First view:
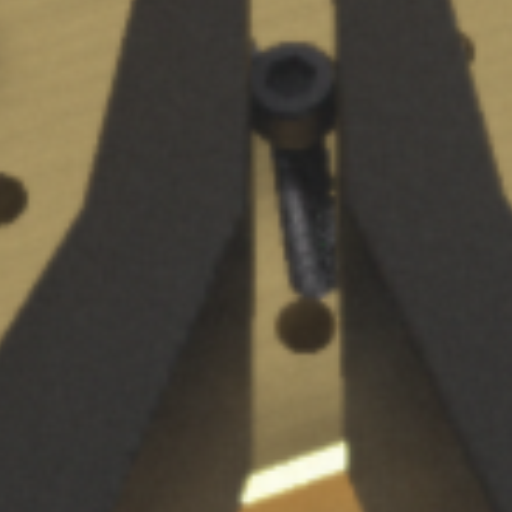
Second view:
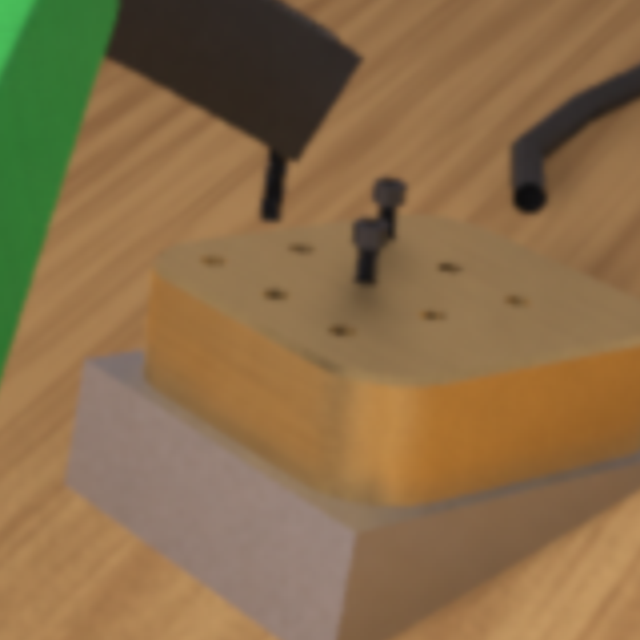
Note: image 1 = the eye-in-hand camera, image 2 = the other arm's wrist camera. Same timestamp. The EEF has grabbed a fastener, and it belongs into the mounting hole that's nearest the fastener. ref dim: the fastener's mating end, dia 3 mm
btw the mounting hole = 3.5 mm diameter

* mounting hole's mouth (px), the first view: (306, 325)
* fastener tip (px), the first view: (314, 277)
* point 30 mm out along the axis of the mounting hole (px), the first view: (293, 51)
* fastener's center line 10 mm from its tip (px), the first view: (302, 177)
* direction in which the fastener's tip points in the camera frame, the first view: [0.02, 0.62, 0.78]
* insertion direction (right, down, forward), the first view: [-0.03, 0.58, 0.82]
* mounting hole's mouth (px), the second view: (275, 294)
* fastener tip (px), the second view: (269, 219)
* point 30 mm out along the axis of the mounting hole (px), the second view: (299, 57)
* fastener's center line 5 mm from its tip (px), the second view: (275, 180)
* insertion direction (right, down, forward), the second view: [-0.12, 0.97, 0.21]
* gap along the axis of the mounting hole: 9.8 mm
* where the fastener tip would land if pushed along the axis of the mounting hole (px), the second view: (262, 296)
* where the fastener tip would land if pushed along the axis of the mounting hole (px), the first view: (317, 357)
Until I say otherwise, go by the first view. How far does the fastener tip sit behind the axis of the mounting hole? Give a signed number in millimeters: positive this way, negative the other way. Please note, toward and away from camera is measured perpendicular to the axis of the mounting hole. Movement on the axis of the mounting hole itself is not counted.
-2.0
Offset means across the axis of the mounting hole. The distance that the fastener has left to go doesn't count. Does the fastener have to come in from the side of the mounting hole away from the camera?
No
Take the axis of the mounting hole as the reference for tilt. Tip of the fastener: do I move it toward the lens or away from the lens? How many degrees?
Away from the lens, 3.3°
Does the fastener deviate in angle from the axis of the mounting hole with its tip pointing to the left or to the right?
right
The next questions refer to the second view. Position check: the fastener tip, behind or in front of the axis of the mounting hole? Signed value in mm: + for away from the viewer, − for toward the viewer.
-1.2
